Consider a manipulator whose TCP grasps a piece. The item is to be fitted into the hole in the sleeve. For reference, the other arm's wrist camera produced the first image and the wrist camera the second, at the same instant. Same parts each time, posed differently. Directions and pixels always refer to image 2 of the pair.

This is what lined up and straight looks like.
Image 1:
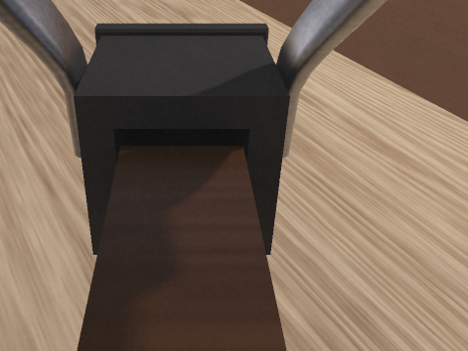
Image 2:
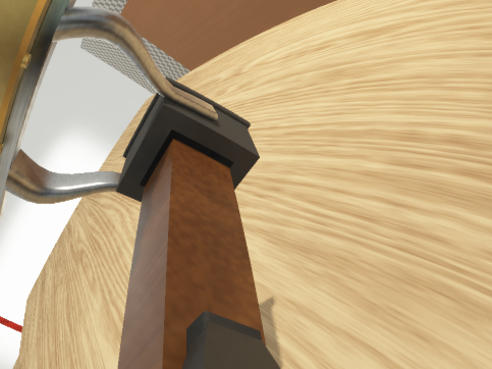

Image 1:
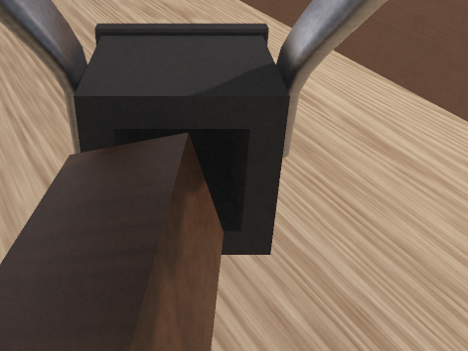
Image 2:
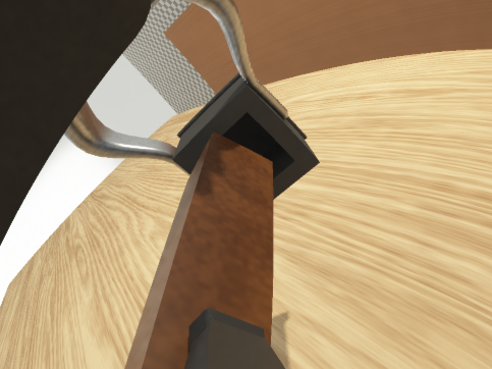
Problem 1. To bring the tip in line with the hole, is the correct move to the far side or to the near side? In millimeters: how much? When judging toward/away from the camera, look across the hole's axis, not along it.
1 mm to the near side
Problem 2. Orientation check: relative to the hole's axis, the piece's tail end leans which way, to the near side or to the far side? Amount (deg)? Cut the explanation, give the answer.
7° to the far side
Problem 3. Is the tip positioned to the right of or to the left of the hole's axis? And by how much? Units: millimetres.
7 mm left
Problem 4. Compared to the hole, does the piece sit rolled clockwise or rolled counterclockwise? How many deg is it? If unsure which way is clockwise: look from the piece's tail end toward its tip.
18° counterclockwise
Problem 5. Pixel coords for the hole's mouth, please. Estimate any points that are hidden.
(246, 159)
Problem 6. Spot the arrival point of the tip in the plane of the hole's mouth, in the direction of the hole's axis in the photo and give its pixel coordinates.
(228, 163)

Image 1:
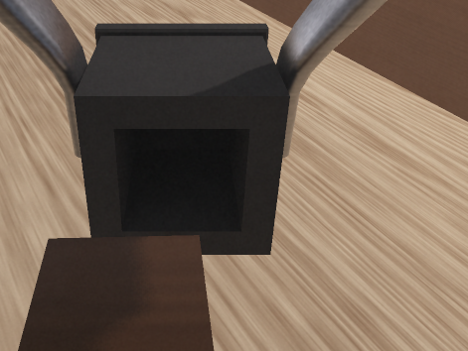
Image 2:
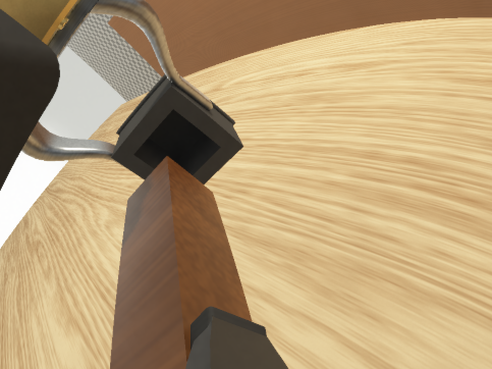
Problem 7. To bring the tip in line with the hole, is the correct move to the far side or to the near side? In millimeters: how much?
9 mm to the near side
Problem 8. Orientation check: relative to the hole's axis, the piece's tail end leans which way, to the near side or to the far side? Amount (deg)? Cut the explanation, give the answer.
3° to the near side
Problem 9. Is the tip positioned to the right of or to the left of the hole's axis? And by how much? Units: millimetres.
3 mm left
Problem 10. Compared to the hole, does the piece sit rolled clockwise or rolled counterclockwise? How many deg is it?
1° clockwise
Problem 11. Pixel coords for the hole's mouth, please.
(177, 150)
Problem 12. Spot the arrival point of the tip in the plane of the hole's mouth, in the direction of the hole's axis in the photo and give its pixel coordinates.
(169, 169)
